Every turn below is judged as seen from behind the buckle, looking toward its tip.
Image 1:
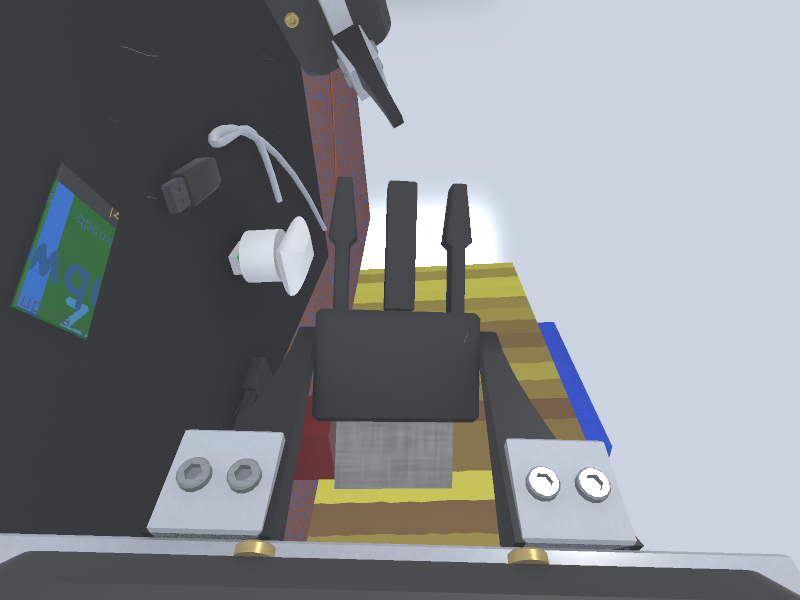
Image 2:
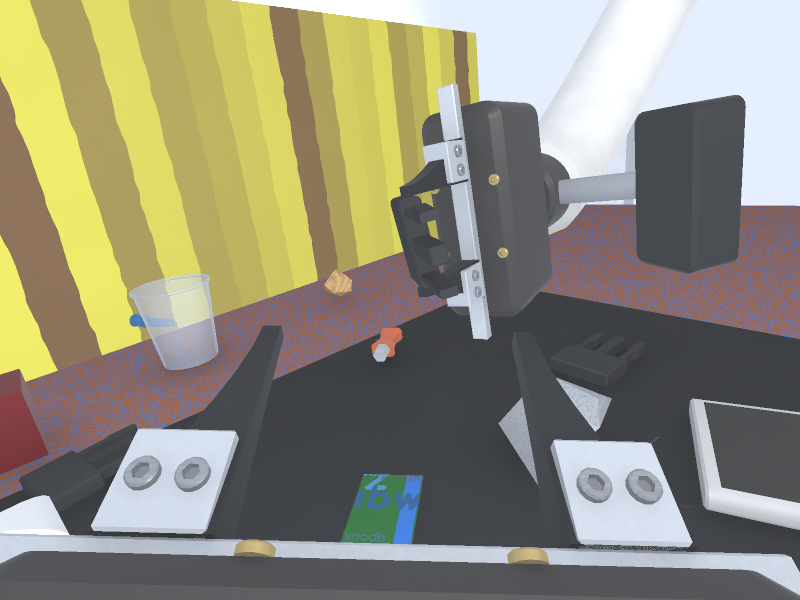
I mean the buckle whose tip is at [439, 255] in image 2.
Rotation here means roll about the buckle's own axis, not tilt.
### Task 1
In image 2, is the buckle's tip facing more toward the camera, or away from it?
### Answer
toward

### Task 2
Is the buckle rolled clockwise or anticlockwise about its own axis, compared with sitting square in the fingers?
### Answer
clockwise
